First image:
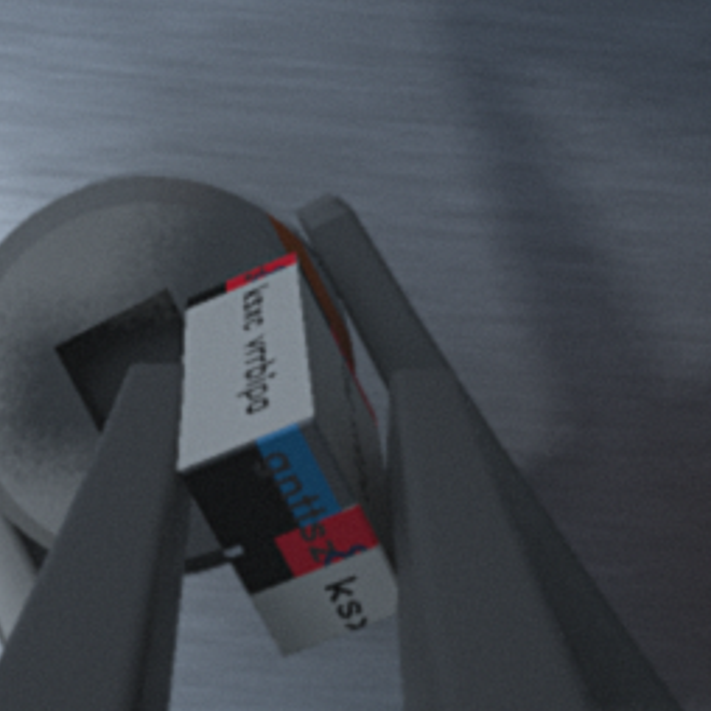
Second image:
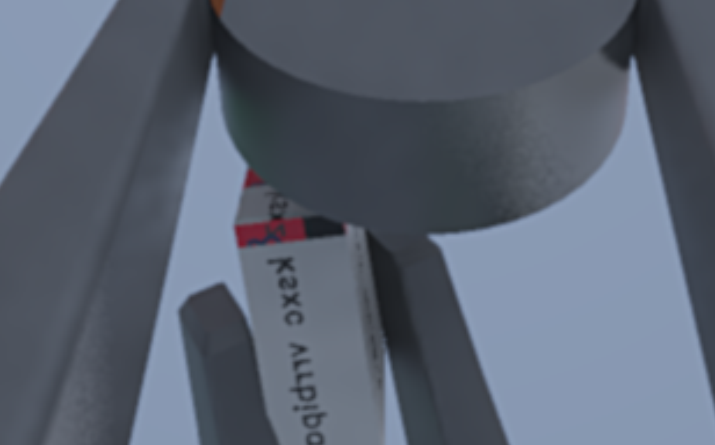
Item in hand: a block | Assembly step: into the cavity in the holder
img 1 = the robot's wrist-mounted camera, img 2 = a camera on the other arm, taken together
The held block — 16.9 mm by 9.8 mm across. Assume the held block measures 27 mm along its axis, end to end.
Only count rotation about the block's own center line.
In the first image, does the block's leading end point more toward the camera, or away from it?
away
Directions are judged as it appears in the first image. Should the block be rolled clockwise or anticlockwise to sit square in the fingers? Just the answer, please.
clockwise
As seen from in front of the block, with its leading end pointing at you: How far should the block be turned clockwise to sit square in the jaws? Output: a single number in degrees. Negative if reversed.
-25.1
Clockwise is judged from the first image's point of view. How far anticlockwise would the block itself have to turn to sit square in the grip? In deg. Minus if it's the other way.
-25.1
